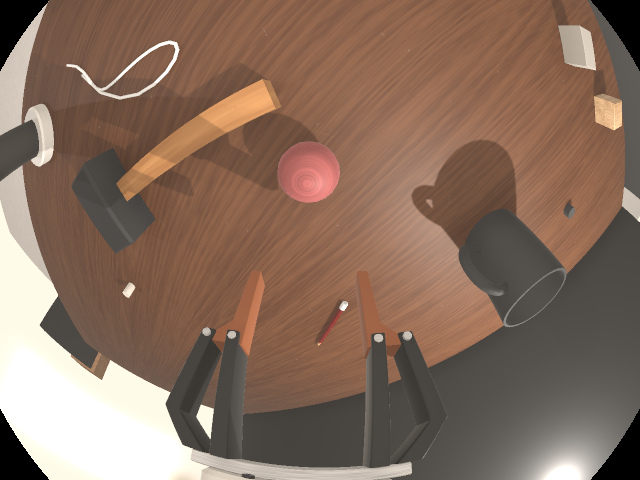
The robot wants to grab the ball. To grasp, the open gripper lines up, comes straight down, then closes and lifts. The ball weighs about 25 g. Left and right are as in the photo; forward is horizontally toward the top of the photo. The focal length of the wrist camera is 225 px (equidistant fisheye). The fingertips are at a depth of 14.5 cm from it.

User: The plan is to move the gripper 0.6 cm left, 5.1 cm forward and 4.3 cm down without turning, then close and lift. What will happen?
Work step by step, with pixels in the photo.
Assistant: Open fingertips: (257, 181) and (346, 179)
Their height above the table: 2.6 cm
Way in: clear.
The fingers overlap it by 1.7 cm from their tips.
Width at the pads: 4.2 cm
Once gripped, the pads press on it about 10° from head-on.
Weight: about 25 g
Center of mass: (308, 172), 0.4 cm horizontally from the middle of where it's gripped
The pads can hold that.
Answer: It's held firmly, and lifts cleanly.

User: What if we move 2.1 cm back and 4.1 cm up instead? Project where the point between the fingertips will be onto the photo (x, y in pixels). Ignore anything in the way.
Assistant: (307, 350)

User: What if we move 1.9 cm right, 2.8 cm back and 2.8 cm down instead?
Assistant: (335, 278)
